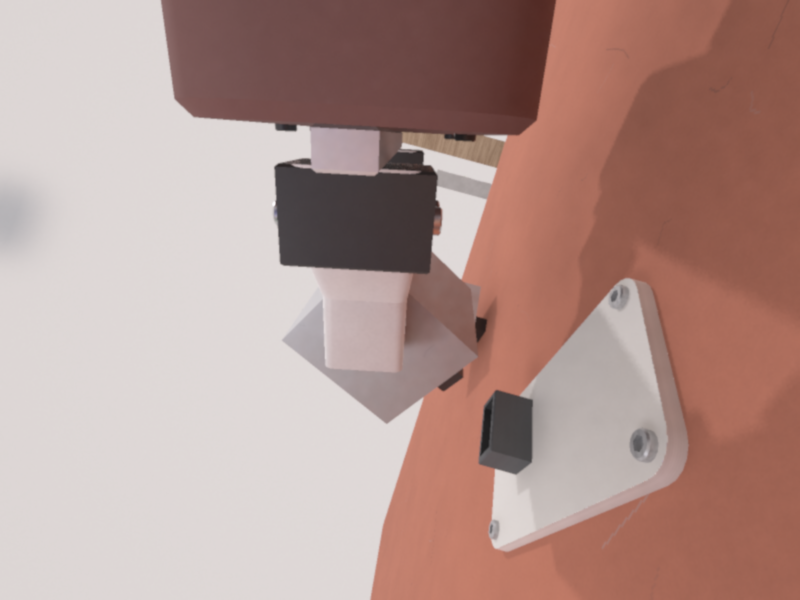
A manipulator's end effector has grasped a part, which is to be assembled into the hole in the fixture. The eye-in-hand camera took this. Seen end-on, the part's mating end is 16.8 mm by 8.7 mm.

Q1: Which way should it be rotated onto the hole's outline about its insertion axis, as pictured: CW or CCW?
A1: CW
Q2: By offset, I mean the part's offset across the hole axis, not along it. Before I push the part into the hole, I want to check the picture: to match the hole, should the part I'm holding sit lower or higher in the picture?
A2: lower
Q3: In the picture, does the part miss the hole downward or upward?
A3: It misses upward in the picture.
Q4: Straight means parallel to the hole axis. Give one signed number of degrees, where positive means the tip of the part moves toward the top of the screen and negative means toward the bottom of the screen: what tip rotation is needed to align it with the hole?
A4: 23
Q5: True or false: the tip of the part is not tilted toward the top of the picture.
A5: True
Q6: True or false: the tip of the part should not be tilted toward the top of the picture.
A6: False
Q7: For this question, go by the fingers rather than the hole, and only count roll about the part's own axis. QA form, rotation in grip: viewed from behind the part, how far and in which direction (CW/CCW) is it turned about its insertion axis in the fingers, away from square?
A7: 7° CW
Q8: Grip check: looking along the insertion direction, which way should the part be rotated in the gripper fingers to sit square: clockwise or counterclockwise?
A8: Counterclockwise
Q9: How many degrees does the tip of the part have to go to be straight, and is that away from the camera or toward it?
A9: 21°, toward the camera
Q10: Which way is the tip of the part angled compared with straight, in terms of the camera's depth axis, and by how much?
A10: Away from the camera, 21°
